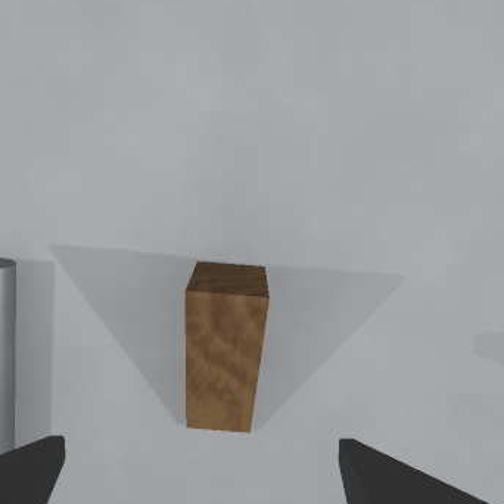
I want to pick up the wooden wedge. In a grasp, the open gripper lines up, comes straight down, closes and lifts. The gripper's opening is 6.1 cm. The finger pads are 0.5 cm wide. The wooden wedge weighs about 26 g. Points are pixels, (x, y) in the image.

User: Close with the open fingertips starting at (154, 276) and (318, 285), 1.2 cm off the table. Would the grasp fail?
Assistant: No.
